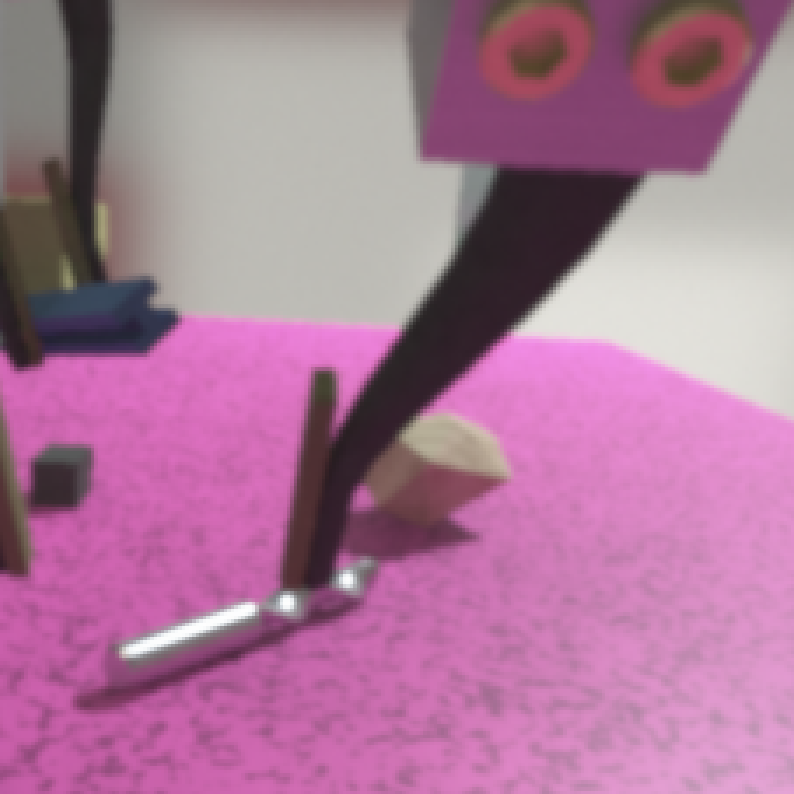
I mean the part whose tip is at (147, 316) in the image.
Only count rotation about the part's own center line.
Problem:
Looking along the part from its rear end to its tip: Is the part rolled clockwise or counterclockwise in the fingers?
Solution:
Clockwise
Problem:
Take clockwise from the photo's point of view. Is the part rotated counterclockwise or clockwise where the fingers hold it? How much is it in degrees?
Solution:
24.6° counterclockwise
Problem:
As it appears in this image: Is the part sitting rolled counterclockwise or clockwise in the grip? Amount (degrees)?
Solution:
24.6° counterclockwise
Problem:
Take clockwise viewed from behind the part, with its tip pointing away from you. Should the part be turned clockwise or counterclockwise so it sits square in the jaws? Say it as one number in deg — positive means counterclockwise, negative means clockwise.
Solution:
24.6
